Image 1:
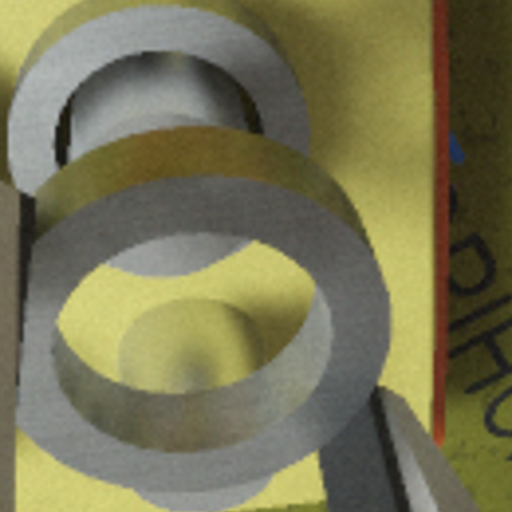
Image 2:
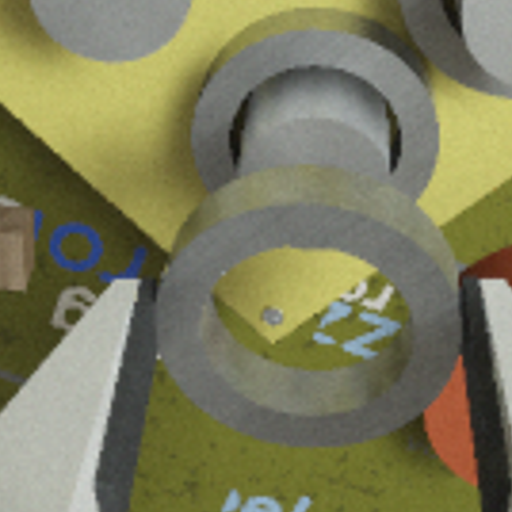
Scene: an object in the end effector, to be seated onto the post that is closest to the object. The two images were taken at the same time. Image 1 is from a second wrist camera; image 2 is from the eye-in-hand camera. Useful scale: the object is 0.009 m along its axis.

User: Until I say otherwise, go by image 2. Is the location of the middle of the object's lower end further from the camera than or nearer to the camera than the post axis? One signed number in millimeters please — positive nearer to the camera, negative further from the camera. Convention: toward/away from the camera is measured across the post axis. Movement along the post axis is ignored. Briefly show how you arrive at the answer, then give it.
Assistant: Image 2: leading end at (311, 291), post at (313, 186)
Image 1: leading end at (184, 293), post at (163, 198)
Let g be the gap along the axis, d the offset away from image 2's camera, and s the offset to the right in image 2
s ≈ 0.2 mm
In image 2 it looks 14.1 mm out along the axis: 0.51 g + 0.86 d = 14.1
In image 1 it looks 9.9 mm out along the axis: 0.51 g - 0.66 d - 0.55 s = 9.9
Solving: g = 23.1 mm, d = 2.7 mm
So: -2.7
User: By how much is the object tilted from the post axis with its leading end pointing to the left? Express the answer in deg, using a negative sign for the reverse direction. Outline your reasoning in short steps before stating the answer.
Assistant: Leading end at (311, 291)
10 mm back along its center line: (306, 338)
If it were straight, that would be at (310, 338)
The difference has a component of 3.6 px to the left
At about 7.88 px/mm, that's 3.6 / 7.88 = 0.5 mm
Its back end leans asin(0.5 / 10) = 3° that way, so its leading end points to the right
So: -3
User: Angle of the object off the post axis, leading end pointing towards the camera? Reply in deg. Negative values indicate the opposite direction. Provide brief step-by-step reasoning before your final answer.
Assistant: If it were straight, the object would be seen about 36° from end-on
It's seen about 36° from end-on
Its back end leans 36 - 36 = 0°
So: 0
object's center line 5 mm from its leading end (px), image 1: (189, 322)
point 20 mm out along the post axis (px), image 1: (169, 294)
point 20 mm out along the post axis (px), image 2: (311, 262)
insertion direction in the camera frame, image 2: [0.00, -0.57, 0.82]
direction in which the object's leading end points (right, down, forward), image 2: [0.05, -0.58, 0.82]
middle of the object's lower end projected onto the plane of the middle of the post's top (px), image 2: (314, 201)
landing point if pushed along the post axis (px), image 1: (174, 182)
